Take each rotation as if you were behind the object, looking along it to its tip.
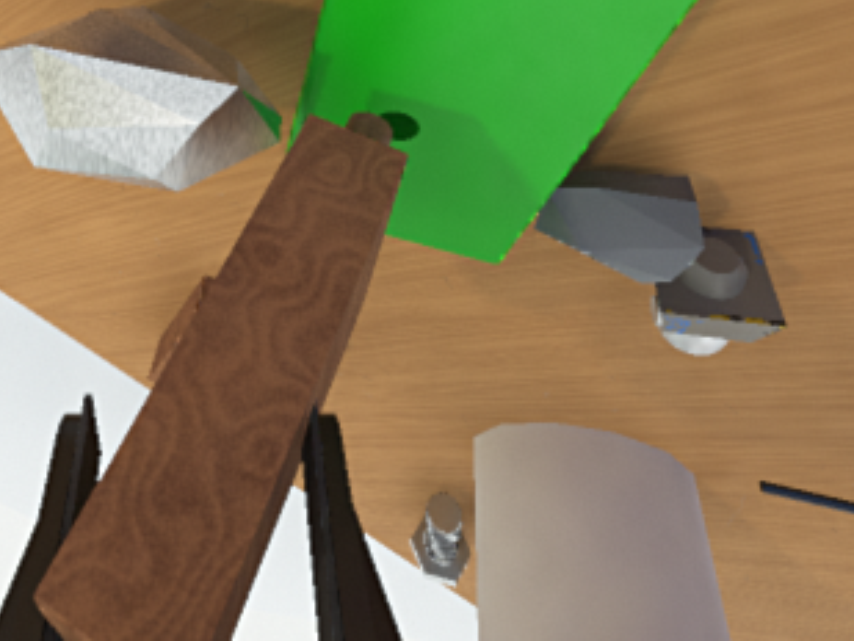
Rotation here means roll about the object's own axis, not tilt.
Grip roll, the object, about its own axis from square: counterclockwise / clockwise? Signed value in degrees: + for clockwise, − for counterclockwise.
+1
